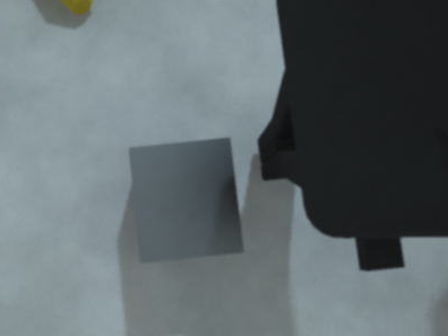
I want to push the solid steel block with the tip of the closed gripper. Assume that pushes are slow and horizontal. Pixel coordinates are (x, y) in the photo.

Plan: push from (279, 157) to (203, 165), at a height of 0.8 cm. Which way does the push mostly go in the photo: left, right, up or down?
left

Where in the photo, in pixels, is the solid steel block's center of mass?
(183, 203)

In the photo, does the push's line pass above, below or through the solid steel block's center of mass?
Above it

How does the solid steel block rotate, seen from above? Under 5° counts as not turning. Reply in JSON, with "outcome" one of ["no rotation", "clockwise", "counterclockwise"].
{"outcome": "counterclockwise"}
